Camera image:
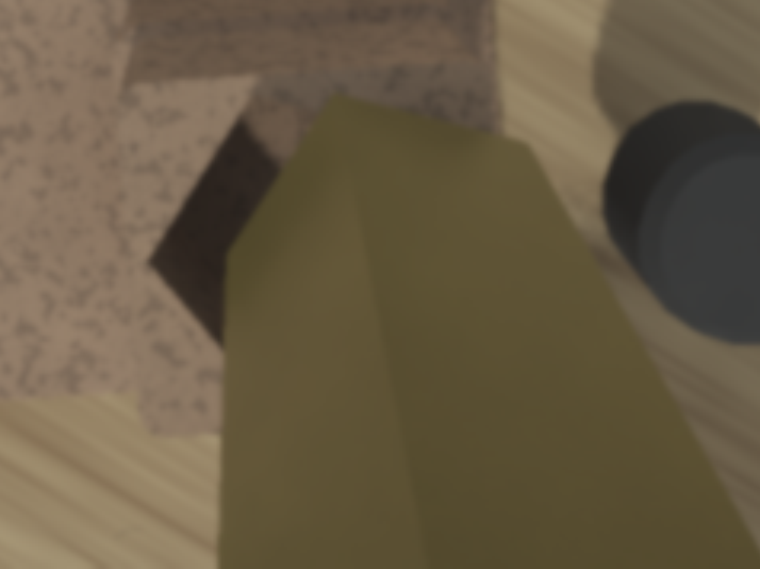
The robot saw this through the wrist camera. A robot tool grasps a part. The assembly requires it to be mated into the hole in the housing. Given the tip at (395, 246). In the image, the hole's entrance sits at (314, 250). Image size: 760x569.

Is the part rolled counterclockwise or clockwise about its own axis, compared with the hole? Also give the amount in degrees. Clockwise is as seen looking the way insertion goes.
0°
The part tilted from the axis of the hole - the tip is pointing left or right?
right
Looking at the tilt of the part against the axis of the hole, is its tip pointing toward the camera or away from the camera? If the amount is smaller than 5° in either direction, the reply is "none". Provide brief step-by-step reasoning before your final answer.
If it were straight, the part would be seen about 19° from end-on
It's seen about 22° from end-on
Its rear end leans 22 - 19 = 3° away from the camera, so its tip points toward the camera
Answer: none
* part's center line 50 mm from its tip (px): (456, 490)
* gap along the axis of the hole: 2.6 mm
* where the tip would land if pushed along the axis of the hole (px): (392, 238)
